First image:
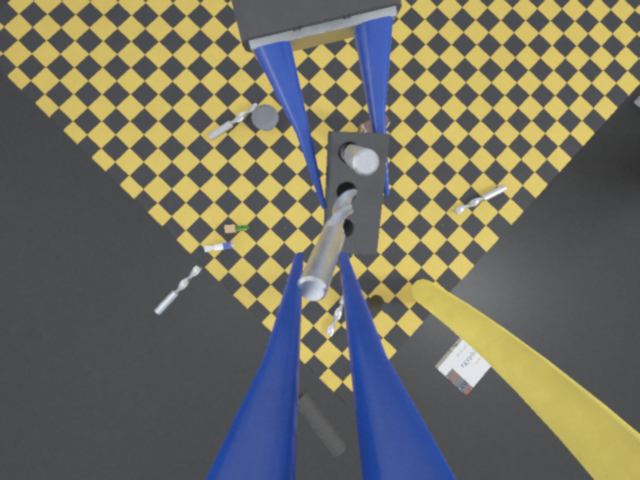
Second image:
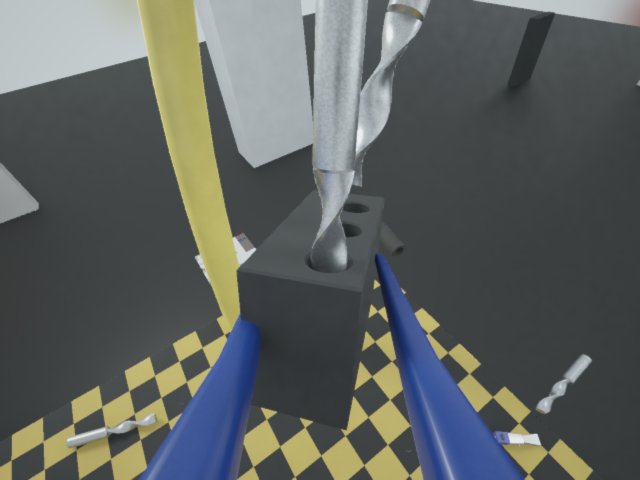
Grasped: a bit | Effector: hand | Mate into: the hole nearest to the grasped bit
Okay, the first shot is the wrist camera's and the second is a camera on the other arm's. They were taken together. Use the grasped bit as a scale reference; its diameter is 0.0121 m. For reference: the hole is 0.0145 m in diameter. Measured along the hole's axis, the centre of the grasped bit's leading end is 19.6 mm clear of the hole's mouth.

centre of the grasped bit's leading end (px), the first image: (349, 194)
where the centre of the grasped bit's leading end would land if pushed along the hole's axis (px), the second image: (344, 230)

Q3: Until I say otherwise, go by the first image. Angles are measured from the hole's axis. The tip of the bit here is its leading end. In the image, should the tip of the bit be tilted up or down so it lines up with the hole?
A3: down

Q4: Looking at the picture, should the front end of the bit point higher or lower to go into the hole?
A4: lower

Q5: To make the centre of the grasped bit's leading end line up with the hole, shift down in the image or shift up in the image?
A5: down

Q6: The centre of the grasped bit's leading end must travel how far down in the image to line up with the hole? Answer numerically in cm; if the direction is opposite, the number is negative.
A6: 0.20
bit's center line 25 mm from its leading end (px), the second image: (371, 112)
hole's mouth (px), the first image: (346, 192)
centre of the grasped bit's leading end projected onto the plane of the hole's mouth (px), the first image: (346, 189)
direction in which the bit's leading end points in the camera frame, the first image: [0.22, -0.49, 0.84]
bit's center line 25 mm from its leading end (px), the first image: (342, 210)

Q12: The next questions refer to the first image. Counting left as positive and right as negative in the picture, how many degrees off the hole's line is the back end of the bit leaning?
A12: 14°
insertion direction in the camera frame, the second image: [-0.03, 0.90, 0.44]
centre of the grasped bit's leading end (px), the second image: (347, 182)
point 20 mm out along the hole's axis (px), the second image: (347, 179)
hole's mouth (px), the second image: (344, 228)
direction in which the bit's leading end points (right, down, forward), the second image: [-0.31, 0.91, 0.28]
